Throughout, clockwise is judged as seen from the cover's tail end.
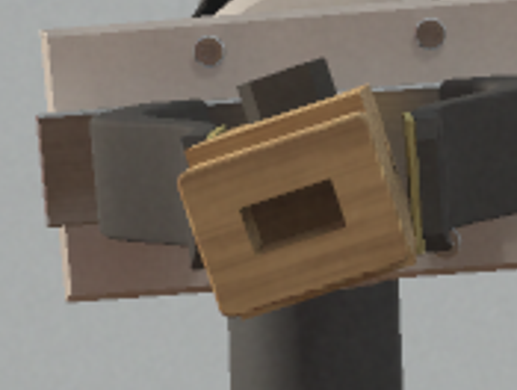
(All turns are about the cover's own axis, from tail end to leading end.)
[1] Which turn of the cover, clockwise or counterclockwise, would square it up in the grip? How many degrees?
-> counterclockwise, 14 degrees
